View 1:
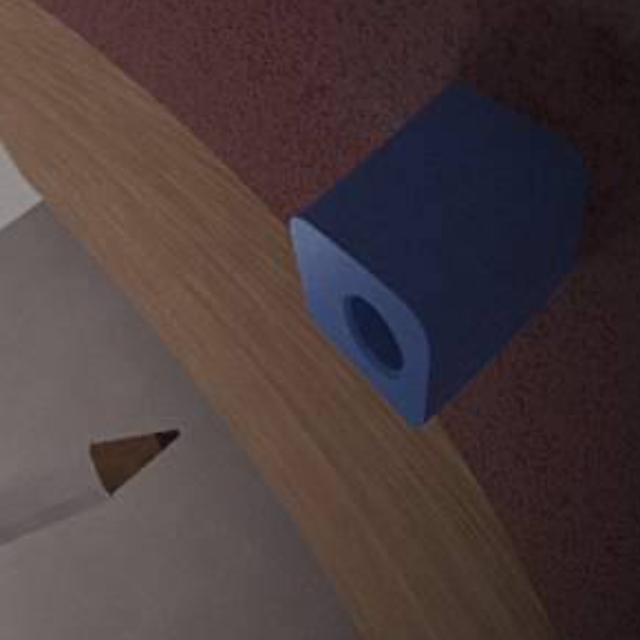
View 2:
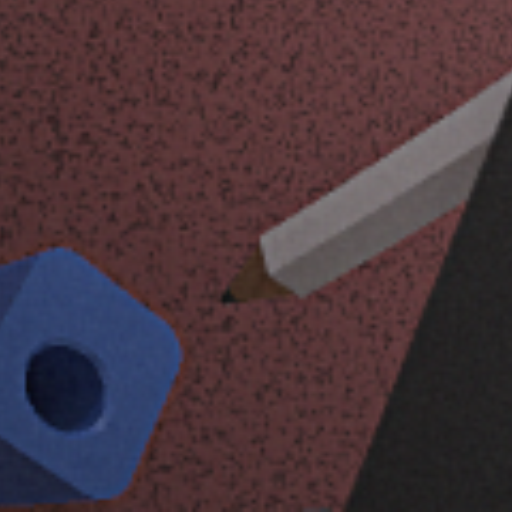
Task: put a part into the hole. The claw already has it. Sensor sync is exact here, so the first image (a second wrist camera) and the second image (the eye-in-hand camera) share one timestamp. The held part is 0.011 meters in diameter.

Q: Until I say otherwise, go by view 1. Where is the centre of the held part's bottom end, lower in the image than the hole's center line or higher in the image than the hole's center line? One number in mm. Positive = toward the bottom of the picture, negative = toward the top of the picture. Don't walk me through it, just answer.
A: -6.8
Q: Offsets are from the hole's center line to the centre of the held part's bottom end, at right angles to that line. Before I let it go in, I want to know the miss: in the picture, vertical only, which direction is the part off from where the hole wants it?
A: Up
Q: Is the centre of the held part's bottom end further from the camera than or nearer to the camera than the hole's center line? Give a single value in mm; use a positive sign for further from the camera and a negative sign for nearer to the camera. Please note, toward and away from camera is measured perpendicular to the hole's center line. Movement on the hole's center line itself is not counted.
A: 6.0
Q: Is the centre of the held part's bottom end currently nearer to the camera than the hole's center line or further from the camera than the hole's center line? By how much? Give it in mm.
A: 6.0 mm further
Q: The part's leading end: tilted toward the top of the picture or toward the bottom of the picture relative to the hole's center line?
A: Down
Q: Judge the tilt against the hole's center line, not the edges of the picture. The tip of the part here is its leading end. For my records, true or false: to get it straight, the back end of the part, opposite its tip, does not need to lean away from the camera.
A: True
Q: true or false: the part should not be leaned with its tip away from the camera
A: false
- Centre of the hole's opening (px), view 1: [372, 337]
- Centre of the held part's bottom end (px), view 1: [178, 432]
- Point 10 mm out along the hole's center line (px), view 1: [328, 373]
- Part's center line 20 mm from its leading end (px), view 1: [73, 481]
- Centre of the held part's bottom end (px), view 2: [222, 301]
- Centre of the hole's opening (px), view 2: [69, 388]
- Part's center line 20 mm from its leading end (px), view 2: [319, 244]
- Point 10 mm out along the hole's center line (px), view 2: [105, 381]
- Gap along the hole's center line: 35.4 mm
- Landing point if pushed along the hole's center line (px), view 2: [84, 338]
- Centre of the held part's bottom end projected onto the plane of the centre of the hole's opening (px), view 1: [340, 311]
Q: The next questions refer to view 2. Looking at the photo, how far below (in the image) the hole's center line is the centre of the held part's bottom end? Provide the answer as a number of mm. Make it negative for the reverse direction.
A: -7.1
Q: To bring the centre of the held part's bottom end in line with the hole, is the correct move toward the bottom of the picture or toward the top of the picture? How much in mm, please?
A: 7.1 mm down
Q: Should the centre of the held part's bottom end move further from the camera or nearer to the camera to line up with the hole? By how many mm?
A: 5.6 mm nearer
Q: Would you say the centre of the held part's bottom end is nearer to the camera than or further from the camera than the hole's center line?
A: Further
